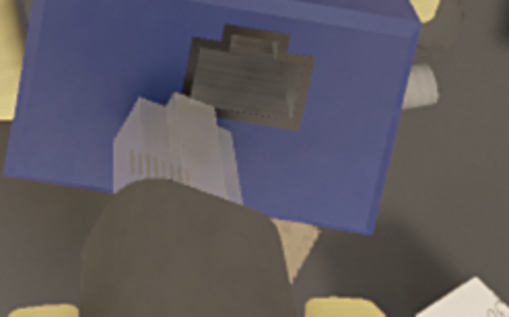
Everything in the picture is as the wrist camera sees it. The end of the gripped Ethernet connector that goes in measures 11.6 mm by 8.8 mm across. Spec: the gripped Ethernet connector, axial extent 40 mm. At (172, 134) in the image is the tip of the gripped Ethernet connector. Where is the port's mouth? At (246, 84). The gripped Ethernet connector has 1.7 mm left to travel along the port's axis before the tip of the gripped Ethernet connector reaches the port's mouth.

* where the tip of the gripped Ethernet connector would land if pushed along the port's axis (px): (172, 126)
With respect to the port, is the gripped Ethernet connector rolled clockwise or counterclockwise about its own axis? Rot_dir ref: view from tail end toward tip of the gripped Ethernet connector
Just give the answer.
clockwise
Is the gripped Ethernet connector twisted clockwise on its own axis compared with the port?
yes
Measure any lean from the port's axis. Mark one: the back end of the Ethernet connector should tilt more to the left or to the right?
left
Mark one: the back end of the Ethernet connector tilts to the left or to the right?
right
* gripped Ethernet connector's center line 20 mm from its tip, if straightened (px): (172, 260)
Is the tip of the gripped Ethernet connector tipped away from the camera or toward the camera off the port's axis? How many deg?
toward, 9°
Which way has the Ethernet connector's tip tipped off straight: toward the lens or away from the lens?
Toward the lens, by 9°.
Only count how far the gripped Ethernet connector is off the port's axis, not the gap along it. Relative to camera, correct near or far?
Near
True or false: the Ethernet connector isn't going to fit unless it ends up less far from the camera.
True
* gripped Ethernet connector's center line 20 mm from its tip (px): (185, 288)
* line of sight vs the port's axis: 30°
